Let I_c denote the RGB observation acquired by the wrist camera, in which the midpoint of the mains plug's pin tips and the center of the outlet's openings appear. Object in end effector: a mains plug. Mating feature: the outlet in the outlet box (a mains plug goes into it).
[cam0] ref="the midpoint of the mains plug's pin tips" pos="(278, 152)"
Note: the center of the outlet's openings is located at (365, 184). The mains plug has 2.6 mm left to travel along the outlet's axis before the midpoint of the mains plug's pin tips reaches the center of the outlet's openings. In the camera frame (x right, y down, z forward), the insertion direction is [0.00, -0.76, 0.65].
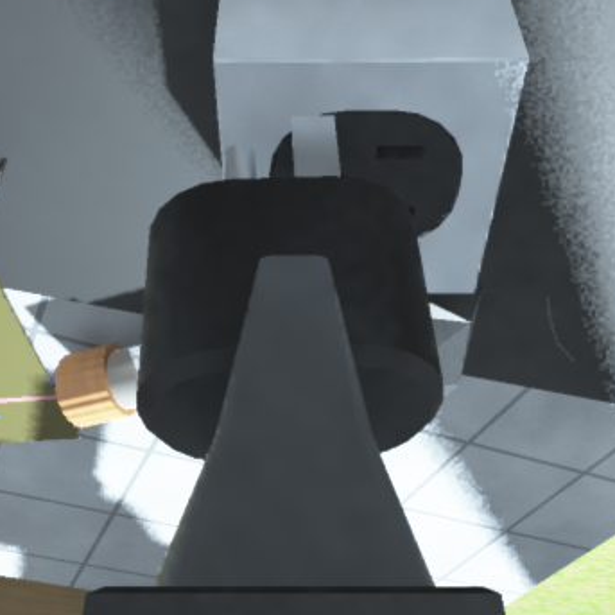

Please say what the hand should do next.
Swing the mains plug's tail end 2° to the left and 3° toward the viewer, pivoting on its tip. Move the mains plug 14 mm to the right and 9 mm away from the viewer. Then push it straight in.
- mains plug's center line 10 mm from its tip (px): (280, 198)
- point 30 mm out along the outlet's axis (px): (376, 323)
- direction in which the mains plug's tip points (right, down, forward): [-0.04, -0.80, 0.60]
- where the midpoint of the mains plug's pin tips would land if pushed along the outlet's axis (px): (278, 141)
